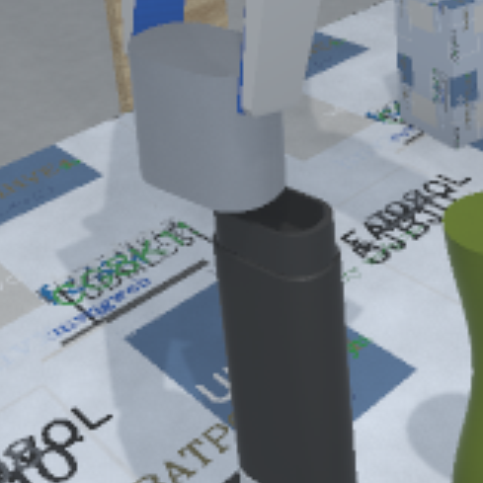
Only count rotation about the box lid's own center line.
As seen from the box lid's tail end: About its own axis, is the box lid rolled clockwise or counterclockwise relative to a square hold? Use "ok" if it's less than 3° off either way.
counterclockwise

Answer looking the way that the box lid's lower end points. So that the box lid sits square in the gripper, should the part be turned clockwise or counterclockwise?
clockwise

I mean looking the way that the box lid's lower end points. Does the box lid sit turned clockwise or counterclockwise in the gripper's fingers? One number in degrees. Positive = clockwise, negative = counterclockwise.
-10

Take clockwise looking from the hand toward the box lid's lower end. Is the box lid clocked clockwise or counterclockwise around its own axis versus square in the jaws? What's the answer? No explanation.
counterclockwise
